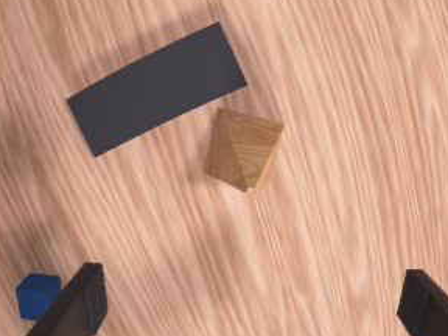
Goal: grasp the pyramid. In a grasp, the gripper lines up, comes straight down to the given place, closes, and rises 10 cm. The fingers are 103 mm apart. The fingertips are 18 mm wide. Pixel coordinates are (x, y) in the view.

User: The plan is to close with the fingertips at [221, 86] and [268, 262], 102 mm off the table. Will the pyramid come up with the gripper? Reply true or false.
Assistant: true
